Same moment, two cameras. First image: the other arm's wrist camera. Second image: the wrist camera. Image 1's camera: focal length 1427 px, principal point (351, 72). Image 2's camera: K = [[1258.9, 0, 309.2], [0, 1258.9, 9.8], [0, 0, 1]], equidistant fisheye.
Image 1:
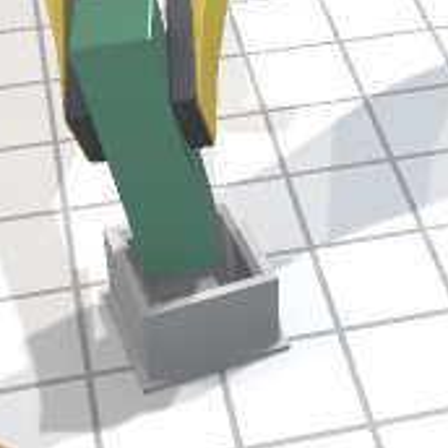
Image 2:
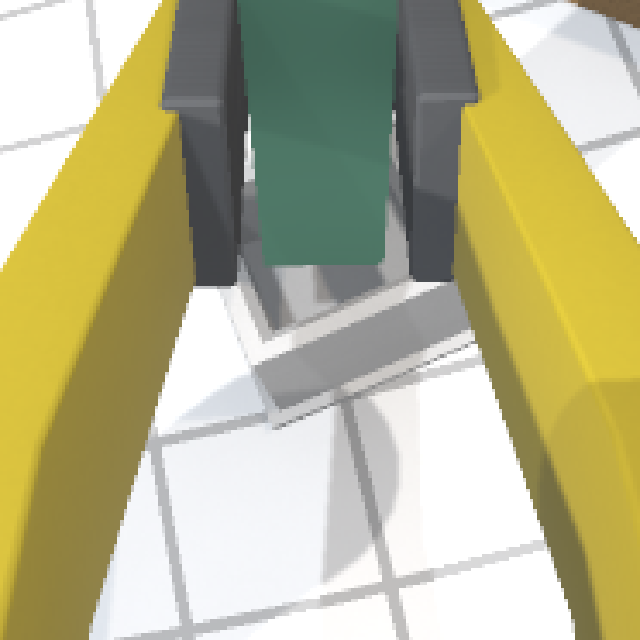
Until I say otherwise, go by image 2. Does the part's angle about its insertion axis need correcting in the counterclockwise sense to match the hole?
Yes.
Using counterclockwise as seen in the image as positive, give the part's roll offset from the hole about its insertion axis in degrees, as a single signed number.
-20
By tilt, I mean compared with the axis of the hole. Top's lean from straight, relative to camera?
3° away from the camera.
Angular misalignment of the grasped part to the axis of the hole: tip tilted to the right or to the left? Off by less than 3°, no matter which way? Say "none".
left
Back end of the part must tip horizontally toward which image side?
Left
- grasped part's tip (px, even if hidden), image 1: (183, 246)
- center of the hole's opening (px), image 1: (188, 252)
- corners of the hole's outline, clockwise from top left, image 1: (124, 234), (220, 208), (254, 271), (154, 300)
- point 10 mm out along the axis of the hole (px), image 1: (186, 221)
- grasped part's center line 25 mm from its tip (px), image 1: (160, 173)
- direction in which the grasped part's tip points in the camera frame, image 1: [0.13, 0.74, 0.66]
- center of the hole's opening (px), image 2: (318, 224)
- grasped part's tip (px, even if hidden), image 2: (322, 216)
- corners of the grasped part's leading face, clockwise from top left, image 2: (267, 171), (375, 169), (380, 262), (266, 265)
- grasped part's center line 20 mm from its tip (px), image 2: (321, 134)
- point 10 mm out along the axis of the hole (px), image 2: (306, 192)
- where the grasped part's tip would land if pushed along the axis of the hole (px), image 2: (325, 222)
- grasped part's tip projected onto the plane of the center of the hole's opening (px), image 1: (184, 253)
